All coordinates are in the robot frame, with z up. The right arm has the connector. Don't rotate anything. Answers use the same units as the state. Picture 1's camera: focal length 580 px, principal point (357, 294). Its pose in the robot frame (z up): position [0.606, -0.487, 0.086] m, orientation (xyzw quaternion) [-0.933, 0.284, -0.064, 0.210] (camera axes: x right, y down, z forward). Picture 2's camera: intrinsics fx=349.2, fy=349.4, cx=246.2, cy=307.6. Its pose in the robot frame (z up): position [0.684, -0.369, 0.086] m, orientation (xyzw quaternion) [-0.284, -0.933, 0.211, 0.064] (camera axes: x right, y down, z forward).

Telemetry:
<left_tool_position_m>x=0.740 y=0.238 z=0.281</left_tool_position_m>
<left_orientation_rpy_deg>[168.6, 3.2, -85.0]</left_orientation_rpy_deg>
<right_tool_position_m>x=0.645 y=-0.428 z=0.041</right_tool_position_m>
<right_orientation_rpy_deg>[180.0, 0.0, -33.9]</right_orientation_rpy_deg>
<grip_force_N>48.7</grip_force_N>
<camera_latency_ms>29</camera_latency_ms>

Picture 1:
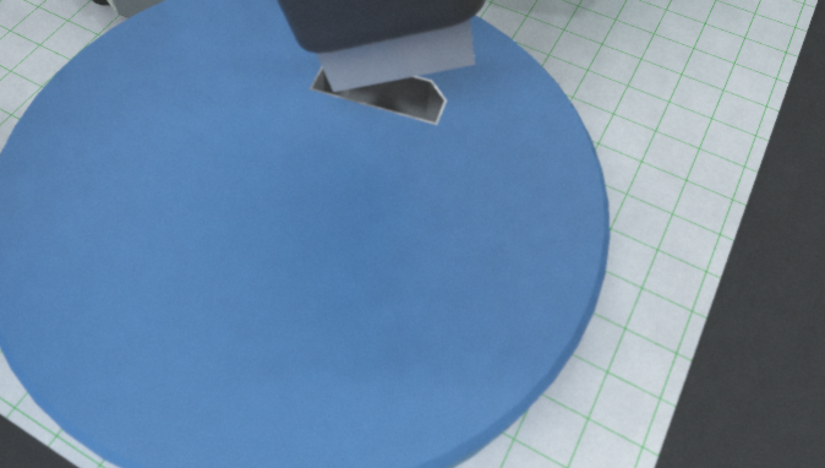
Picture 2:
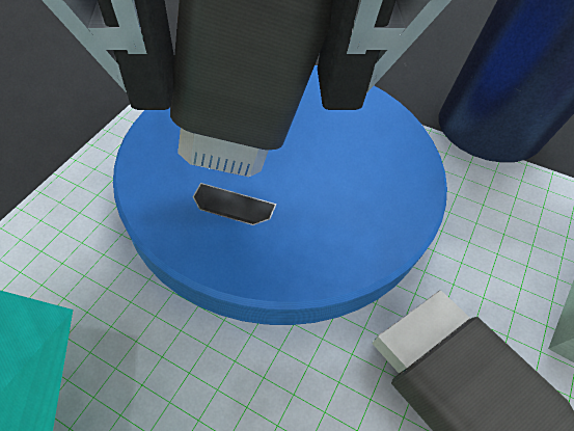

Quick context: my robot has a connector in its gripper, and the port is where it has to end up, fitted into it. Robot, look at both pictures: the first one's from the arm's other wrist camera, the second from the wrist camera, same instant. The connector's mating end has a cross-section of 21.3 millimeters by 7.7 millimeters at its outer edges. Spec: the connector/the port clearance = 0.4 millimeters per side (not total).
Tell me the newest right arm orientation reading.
[180.0, 0.0, -33.9]
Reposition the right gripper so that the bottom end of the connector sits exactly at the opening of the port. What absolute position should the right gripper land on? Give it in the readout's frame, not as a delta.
x=0.646 y=-0.423 z=0.030
